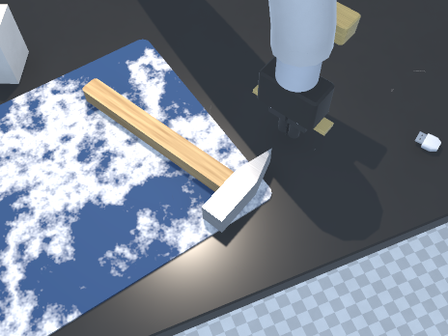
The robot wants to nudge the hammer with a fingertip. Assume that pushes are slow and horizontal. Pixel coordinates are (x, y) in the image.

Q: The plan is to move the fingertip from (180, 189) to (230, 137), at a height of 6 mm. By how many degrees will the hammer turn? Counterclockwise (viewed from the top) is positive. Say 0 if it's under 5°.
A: -61
